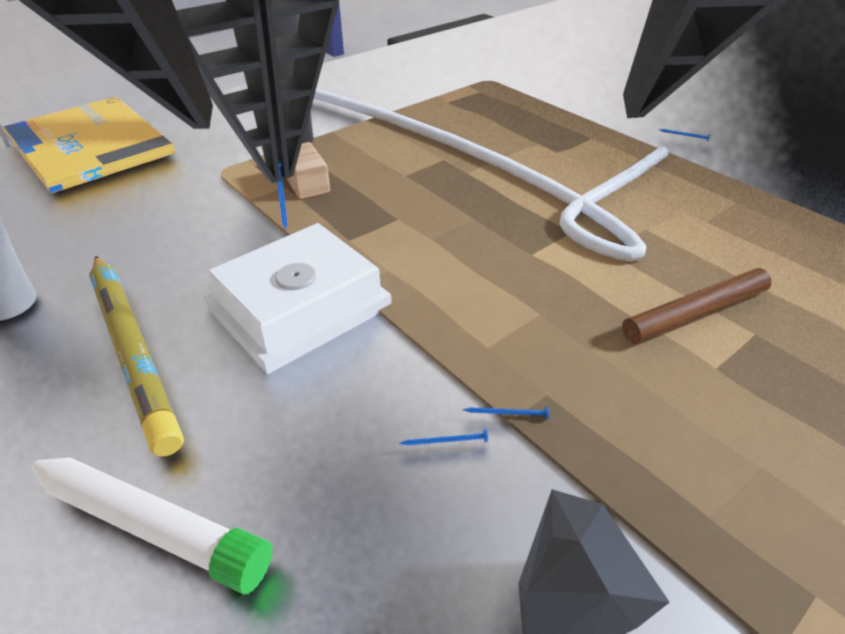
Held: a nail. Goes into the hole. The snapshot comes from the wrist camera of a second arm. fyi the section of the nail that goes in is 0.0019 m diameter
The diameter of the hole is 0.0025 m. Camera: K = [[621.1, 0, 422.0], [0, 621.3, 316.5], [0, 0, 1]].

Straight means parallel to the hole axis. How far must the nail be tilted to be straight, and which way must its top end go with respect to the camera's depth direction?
7 degrees, top end away from the camera

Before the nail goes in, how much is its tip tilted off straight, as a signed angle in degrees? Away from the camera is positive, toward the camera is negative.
+7°

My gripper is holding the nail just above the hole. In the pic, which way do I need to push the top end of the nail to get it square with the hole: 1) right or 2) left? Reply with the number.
2

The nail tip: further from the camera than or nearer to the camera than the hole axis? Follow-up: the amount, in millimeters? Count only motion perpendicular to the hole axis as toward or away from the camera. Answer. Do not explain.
1.9 mm further
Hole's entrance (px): (295, 274)
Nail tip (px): (285, 229)
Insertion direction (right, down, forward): [0.01, 0.75, 0.66]
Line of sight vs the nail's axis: 51°
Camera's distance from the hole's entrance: 25.4 cm
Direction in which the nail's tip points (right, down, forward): [-0.07, 0.68, 0.73]
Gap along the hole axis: 20.1 mm
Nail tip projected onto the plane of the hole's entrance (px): (293, 271)
